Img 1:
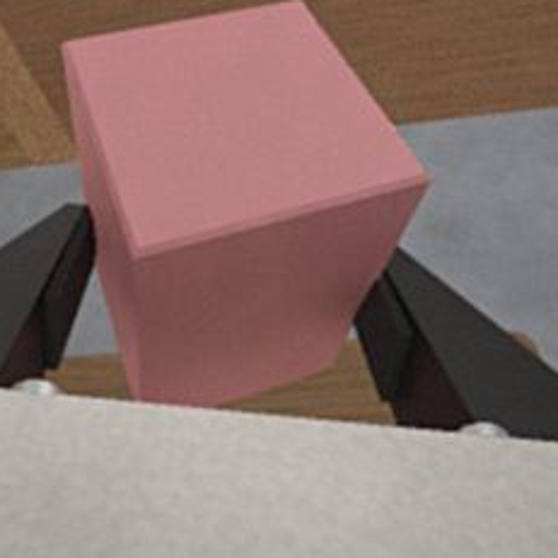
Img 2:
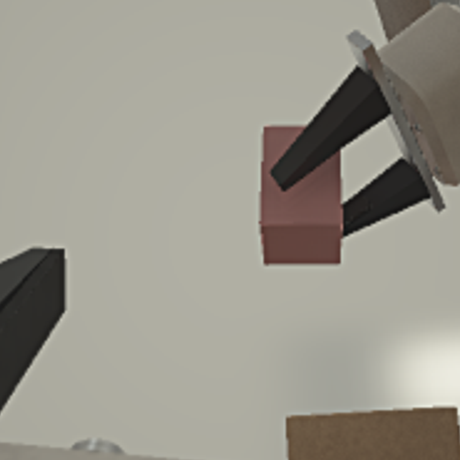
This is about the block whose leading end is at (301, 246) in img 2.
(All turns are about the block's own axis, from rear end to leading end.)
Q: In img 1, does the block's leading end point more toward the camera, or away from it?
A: away
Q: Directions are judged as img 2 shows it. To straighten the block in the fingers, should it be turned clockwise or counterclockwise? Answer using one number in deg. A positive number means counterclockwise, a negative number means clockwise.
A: 23
